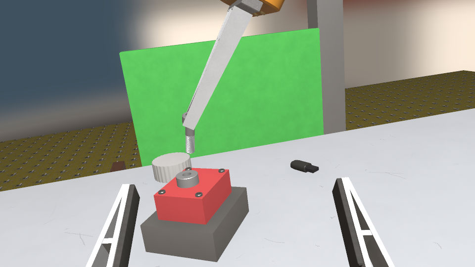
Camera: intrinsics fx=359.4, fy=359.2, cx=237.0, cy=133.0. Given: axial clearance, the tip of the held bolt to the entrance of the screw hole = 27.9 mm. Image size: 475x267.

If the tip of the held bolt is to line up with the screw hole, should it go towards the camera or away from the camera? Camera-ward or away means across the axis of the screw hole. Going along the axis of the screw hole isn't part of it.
Away
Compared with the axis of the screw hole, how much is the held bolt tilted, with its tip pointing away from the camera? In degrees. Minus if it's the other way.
15
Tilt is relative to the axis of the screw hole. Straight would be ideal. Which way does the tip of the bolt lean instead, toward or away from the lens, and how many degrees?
Away from the lens, 15°
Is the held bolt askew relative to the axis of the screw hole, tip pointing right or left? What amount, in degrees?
Left, 7°
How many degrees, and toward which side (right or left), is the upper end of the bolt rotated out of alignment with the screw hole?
7° to the right
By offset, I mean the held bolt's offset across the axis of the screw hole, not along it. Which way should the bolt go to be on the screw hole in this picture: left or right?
left
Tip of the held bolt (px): [190, 151]
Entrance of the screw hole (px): [186, 174]
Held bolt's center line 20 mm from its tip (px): [189, 131]
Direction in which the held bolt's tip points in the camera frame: [-0.05, 0.86, 0.51]
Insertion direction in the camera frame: [0.11, 0.95, 0.29]
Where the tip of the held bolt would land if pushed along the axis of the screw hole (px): [194, 180]
